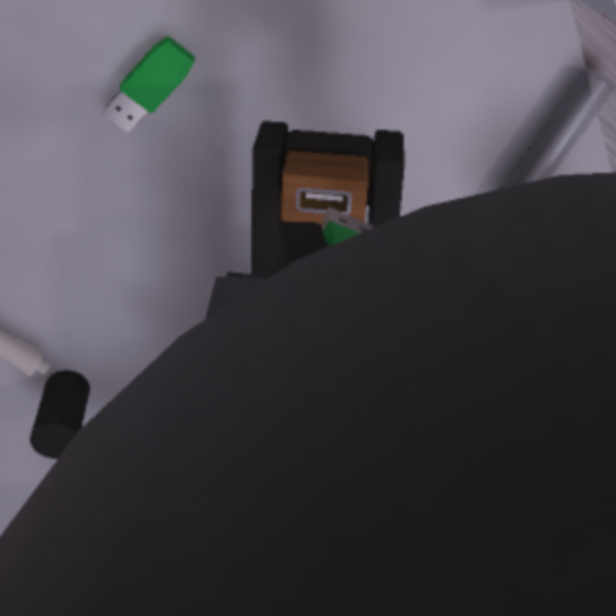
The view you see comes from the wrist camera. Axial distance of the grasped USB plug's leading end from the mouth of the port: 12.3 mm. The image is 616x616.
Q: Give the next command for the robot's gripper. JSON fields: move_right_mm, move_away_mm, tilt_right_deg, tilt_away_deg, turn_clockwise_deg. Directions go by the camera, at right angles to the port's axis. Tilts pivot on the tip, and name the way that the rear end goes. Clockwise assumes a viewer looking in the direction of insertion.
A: {"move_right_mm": -6.5, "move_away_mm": 1.9, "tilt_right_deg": -6, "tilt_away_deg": 10, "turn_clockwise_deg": -22}
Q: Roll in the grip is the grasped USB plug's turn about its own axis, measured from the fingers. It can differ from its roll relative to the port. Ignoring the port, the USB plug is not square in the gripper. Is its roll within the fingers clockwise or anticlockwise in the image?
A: Clockwise
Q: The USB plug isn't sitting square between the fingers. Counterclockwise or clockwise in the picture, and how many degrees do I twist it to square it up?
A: Counterclockwise, 22°
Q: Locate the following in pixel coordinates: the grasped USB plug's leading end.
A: (346, 223)
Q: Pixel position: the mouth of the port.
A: (323, 201)
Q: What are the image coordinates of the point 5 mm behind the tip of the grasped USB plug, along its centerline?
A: (348, 231)
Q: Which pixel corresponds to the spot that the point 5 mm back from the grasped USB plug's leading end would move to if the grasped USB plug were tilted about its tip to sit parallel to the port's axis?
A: (346, 234)
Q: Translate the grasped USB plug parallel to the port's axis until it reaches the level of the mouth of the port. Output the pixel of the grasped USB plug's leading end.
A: (348, 198)
